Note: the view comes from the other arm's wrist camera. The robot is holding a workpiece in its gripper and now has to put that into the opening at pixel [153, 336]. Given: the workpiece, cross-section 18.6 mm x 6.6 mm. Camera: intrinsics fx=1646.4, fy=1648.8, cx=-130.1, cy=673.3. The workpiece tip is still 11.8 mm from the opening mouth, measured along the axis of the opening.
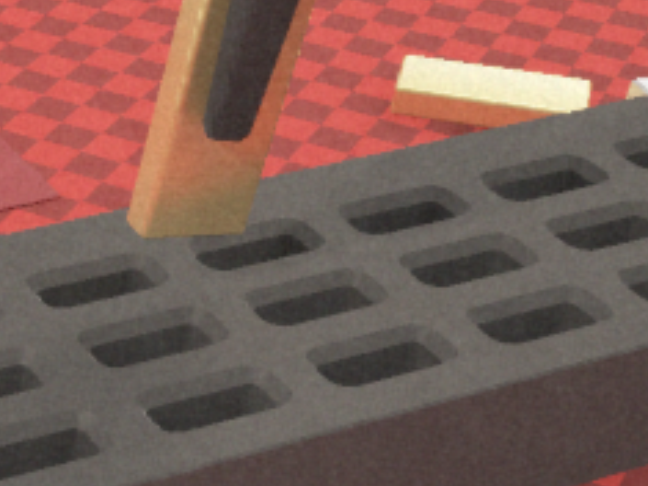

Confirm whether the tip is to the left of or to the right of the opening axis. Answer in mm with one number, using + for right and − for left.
2
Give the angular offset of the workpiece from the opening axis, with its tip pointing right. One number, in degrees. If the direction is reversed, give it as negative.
-7
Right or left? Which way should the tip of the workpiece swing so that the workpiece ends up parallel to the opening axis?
right
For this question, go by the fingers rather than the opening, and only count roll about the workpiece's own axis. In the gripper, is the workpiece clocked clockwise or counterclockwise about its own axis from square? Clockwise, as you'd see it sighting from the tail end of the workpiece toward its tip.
counterclockwise
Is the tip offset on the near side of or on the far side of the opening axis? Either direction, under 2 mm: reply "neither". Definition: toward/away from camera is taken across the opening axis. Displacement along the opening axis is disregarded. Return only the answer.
far side
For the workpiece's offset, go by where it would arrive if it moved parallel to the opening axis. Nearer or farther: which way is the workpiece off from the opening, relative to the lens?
Farther
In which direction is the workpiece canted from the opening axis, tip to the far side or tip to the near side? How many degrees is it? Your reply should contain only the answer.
near side, 4 degrees
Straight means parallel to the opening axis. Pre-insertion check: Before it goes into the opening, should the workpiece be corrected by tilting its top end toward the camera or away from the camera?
Its top end should be tilted 4° toward the camera.
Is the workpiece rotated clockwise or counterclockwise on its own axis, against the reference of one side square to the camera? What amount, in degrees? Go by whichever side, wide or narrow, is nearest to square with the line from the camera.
counterclockwise, 35 degrees
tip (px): (184, 228)
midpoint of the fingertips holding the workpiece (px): (214, 118)
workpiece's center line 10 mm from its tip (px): (201, 168)
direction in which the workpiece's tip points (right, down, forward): [-0.13, 0.74, 0.66]
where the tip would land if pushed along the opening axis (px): (174, 294)
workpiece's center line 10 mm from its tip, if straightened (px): (193, 169)
